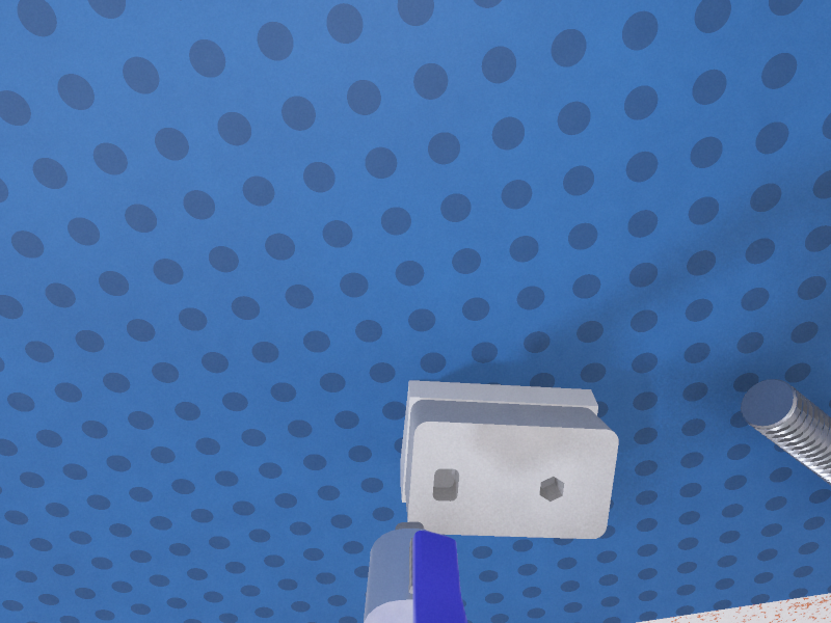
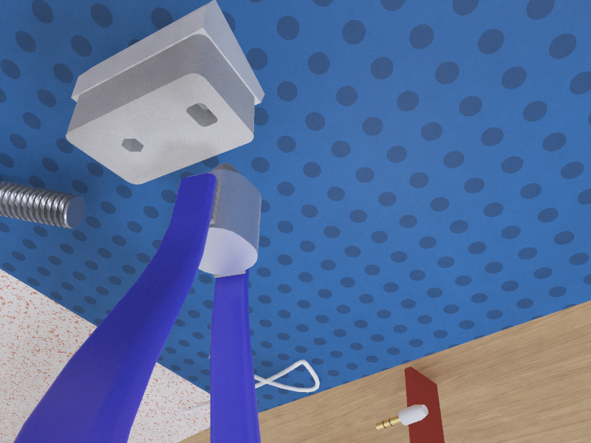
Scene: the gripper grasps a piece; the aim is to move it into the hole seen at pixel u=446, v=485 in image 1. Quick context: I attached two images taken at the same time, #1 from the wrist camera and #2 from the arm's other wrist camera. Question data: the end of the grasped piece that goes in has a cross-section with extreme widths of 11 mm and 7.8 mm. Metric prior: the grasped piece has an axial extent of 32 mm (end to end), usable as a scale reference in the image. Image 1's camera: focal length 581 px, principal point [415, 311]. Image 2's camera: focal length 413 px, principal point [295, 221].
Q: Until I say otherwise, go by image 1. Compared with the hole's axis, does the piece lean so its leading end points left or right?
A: Right

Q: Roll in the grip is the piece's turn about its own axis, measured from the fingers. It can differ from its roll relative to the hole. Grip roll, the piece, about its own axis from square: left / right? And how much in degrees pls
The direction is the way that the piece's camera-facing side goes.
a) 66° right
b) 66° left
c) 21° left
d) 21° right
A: c

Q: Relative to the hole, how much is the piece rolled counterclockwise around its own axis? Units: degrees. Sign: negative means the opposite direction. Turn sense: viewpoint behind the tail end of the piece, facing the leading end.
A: 7

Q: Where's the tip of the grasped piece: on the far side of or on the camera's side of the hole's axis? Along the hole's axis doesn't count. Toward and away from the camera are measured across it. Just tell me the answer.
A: Camera's side

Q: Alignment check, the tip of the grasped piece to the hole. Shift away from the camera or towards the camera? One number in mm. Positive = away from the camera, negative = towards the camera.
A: 4.1

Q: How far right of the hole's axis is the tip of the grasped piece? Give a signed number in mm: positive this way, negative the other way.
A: -13.3

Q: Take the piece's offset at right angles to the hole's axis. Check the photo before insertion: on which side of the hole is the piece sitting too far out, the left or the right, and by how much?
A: The left, 13.3 mm

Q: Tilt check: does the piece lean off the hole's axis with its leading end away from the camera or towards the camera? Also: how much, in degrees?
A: 8° towards

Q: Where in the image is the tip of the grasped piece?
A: [410, 537]

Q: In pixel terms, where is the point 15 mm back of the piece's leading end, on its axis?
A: [409, 579]

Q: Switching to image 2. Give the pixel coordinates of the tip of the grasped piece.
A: [229, 175]

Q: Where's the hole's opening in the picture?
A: [202, 115]

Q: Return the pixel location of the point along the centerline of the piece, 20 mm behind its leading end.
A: [222, 220]

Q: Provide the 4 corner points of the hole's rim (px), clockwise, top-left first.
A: [183, 109], [201, 101], [219, 121], [202, 128]

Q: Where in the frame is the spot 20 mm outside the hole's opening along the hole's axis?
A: [197, 155]

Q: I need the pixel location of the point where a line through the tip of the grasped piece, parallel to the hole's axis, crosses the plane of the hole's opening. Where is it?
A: [233, 104]

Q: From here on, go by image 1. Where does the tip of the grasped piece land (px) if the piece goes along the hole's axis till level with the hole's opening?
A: [404, 480]
